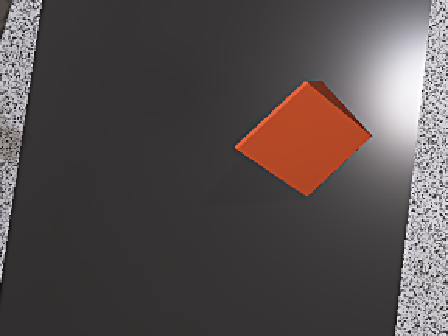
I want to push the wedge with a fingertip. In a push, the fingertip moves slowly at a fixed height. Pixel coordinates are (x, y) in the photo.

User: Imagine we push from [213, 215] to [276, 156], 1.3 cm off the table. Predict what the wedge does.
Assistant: It slides along with almost no turn.
